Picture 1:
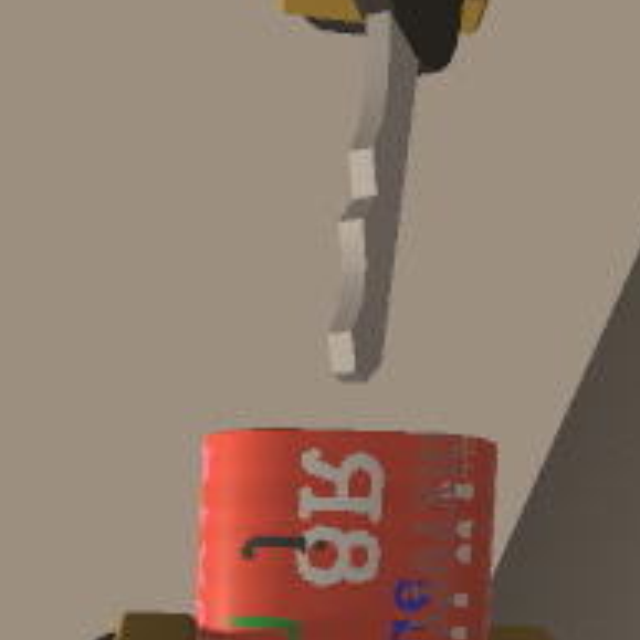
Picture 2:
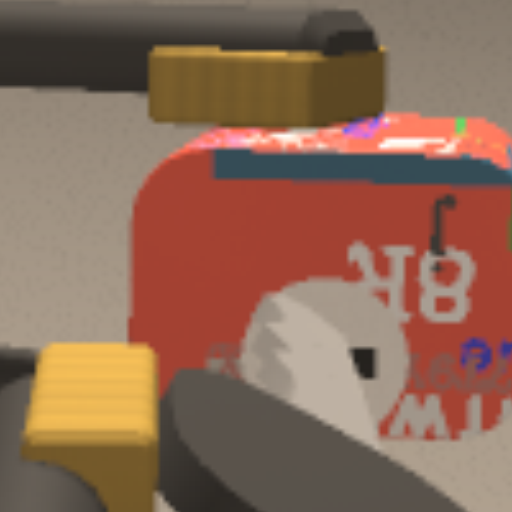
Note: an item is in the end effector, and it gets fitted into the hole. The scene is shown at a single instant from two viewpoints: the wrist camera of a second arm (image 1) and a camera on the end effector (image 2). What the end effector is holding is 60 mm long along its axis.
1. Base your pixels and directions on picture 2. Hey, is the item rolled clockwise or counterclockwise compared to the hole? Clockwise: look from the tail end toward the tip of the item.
Clockwise
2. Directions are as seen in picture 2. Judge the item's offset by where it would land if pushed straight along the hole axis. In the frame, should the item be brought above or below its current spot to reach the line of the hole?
Below
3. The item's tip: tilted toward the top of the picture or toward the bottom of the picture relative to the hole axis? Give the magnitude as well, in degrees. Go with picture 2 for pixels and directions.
5.5° up
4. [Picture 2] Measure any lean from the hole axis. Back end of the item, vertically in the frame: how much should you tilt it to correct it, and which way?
5.5°, up
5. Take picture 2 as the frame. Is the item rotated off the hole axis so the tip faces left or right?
Left
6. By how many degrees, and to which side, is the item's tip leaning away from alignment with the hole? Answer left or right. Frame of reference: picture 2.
9.1 degrees, left
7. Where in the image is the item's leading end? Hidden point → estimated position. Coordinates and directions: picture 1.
[349, 377]
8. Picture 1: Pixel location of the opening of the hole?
[399, 459]
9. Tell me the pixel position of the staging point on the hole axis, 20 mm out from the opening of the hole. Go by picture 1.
[409, 245]
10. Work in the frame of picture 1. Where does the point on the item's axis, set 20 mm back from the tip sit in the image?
[374, 173]
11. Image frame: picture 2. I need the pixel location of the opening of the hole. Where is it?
[324, 360]
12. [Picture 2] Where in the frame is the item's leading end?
[290, 313]
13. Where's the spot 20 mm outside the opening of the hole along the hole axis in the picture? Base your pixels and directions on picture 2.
[305, 411]
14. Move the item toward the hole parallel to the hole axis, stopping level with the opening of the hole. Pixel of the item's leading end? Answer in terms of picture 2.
[297, 299]
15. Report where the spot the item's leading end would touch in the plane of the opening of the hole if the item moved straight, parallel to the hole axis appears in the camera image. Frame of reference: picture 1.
[345, 454]
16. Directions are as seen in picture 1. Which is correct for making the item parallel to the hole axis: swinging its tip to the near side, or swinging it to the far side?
Far side
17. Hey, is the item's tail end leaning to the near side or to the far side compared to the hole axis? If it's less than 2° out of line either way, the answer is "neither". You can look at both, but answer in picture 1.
Far side
